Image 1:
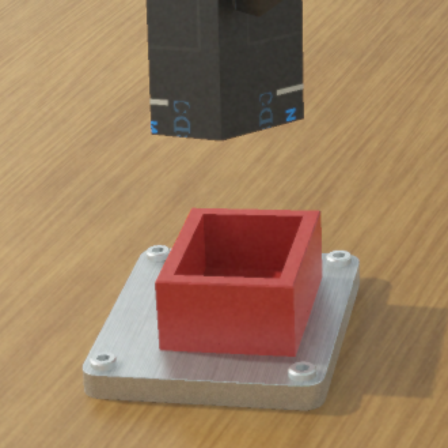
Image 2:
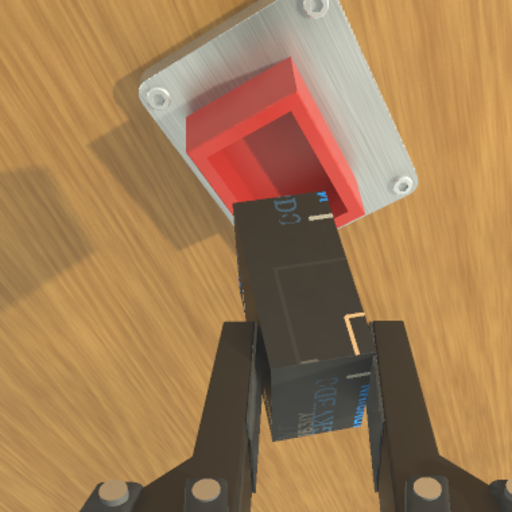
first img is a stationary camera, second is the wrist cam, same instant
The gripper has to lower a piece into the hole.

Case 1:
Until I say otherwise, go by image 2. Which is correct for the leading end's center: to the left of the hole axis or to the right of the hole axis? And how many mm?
Left, 2.6 mm
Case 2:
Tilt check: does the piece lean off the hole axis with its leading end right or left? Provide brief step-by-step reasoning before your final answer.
Leading end at x=279, y=244
30 mm back along its center line: x=304, y=339
If it were straight, that would be at x=289, y=326
The difference has a component of 12.7 px right
At about 4.32 px/mm, that's 12.7 / 4.32 = 2.9 mm
Its tail end leans asin(2.9 / 30) = 6° that way, so its leading end points left
So: Left
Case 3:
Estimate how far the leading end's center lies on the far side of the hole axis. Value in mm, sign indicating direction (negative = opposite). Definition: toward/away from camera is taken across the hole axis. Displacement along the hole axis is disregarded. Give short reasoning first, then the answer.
Image 2: leading end at x=279, y=244, hole at x=280, y=185
Image 1: leading end at x=228, y=126, hole at x=239, y=244
Let g be the gap along the axis, d the offset away from image 2's camera, and s the offset to the right in image 2
s ≈ -2.6 mm
In image 2 it looks 14.1 mm out along the axis: 0.55 g + 0.84 d + 0.01 s = 14.1
In image 1 it looks 29.4 mm out along the axis: 0.9 g + 0.35 d + 0.24 s = 29.4
Solving: g = 36.0 mm, d = -6.7 mm
So: -6.7
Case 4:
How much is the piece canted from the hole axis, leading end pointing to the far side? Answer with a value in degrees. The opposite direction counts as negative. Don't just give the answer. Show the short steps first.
If it were straight, the piece would be seen about 38° from end-on
It's seen about 48° from end-on
Its tail end leans 48 - 38 = 10° to the far side, so its leading end points to the near side
So: -10
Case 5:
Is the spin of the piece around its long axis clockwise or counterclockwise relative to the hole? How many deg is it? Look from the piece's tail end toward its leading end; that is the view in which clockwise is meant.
Clockwise, 28°
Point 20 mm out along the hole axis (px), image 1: x=236, y=173
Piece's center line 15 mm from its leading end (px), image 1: x=226, y=66
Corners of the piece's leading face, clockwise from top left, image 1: x=151, y=134, x=234, y=113, x=303, y=119, x=221, y=141
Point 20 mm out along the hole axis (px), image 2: x=286, y=227
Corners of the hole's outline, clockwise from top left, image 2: x=206, y=157, x=291, y=110, x=348, y=211, x=272, y=249
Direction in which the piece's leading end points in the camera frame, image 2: [-0.22, -0.85, 0.48]
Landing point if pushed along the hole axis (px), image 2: x=269, y=166
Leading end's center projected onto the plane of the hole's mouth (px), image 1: x=234, y=256
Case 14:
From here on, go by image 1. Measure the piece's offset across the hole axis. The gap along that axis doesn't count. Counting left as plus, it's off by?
1.6 mm
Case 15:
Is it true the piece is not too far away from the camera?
Yes
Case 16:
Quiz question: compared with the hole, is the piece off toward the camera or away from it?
Toward it
